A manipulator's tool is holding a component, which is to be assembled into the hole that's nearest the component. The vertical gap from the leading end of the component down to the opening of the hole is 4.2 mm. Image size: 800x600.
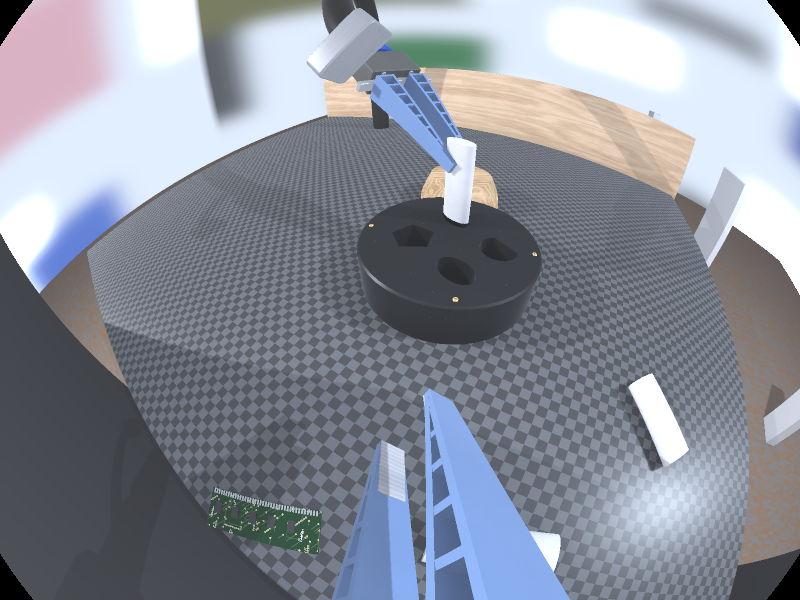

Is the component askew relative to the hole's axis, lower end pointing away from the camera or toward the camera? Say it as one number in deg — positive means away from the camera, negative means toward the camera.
-0.2

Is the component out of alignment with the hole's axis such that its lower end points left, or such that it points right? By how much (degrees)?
0.0°

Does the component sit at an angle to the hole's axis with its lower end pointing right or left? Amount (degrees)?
0.0°

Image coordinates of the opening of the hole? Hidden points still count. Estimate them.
x=455, y=219

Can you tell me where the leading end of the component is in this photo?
x=455, y=216

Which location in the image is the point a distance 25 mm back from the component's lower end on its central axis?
x=457, y=194

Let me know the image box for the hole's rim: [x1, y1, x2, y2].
[442, 212, 468, 227]

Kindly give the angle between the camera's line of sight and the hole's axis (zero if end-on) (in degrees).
59.7

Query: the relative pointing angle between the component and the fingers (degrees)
56.0

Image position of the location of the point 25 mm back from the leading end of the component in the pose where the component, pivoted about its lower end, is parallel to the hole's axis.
x=457, y=194

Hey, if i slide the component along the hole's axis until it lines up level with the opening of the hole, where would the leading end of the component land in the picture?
x=455, y=219
